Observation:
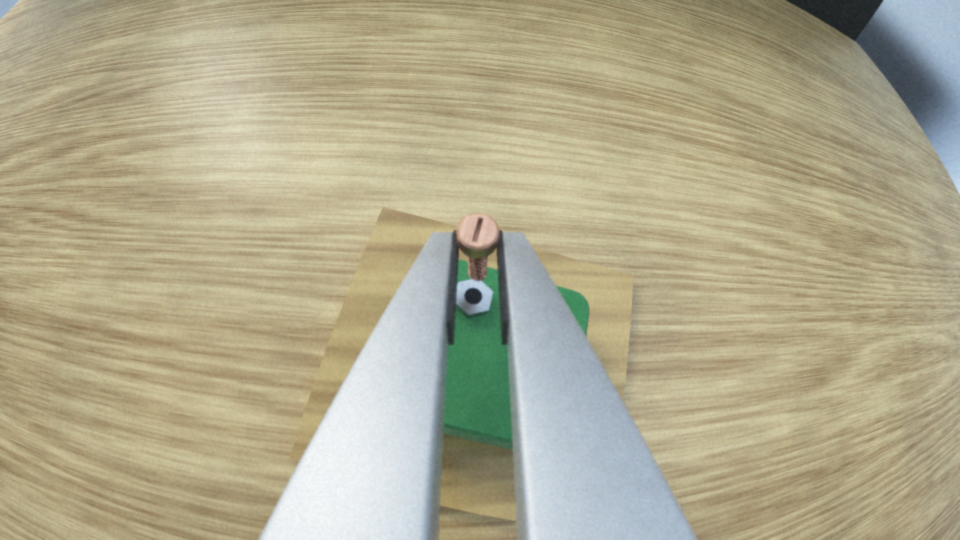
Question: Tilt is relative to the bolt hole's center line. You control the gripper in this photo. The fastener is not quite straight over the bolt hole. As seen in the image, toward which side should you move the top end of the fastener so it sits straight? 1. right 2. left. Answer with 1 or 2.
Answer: 1
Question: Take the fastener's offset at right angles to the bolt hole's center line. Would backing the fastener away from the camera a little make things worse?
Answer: Yes
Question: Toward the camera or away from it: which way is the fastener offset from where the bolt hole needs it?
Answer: Away
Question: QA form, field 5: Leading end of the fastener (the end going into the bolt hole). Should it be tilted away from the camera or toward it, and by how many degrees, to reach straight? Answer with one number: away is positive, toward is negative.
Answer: -4.0°
